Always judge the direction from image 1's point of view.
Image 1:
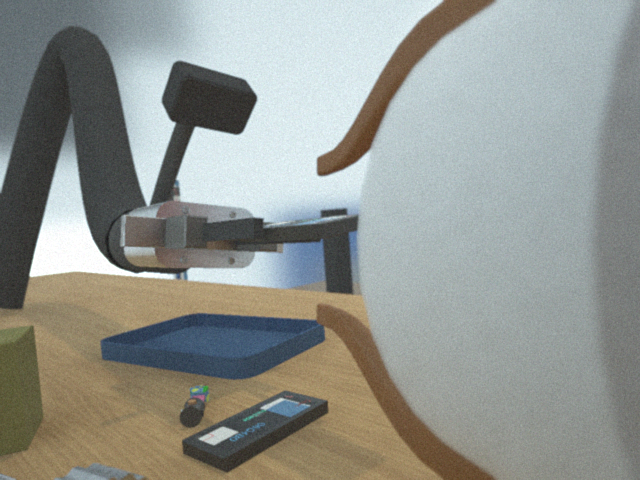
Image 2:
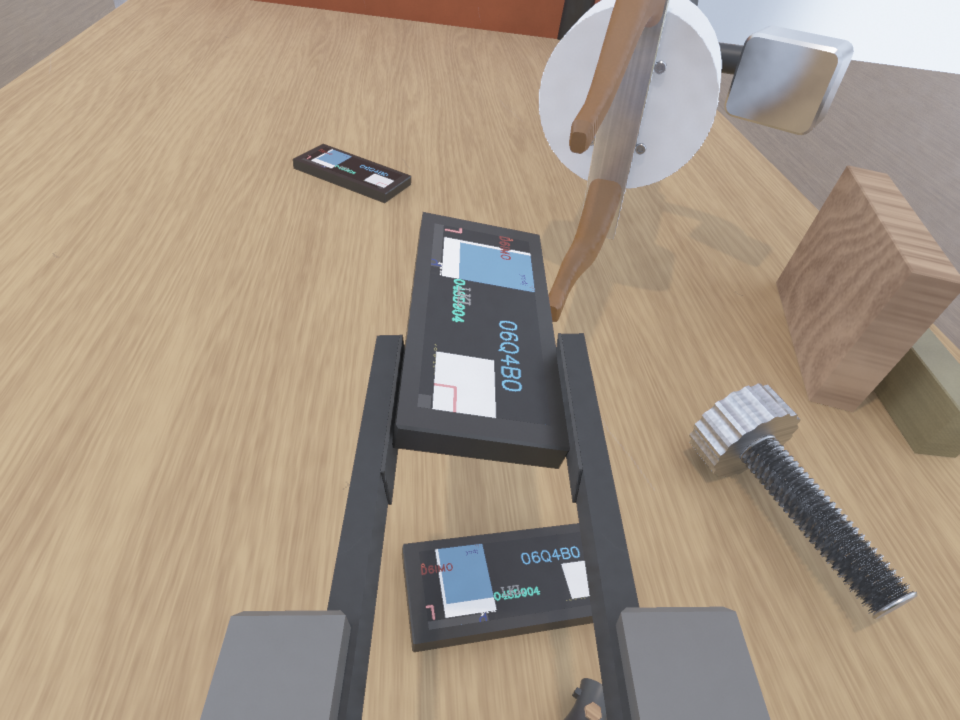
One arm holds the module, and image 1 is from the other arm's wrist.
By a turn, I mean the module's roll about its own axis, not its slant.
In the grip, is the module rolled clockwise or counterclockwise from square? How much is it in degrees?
counterclockwise, 13°
